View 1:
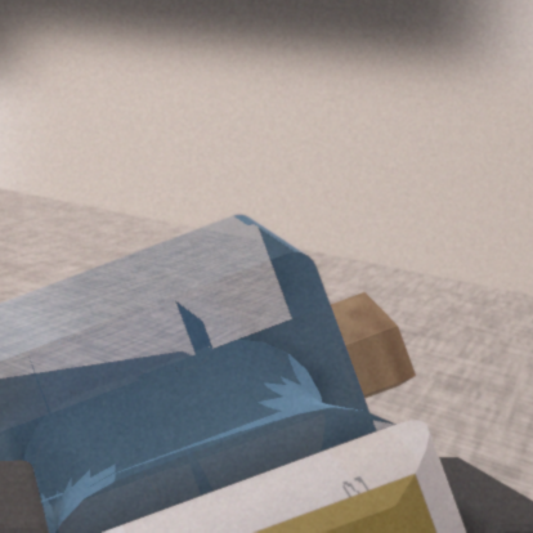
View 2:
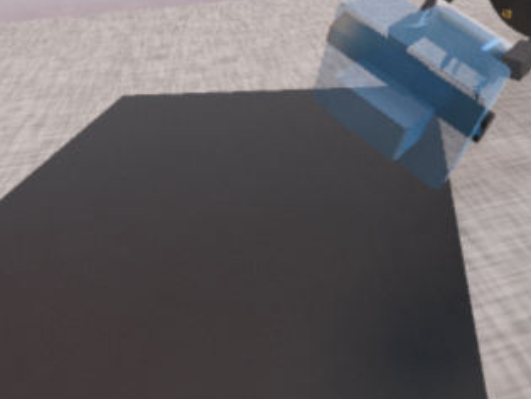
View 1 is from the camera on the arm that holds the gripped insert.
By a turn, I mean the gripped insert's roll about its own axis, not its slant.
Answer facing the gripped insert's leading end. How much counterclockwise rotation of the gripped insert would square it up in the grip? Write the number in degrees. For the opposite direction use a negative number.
20
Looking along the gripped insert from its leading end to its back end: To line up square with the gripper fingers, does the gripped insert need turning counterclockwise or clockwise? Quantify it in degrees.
Counterclockwise, 20 degrees
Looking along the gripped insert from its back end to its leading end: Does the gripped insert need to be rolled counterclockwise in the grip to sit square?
No
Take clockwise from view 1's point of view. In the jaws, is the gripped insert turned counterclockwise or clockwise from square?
Counterclockwise
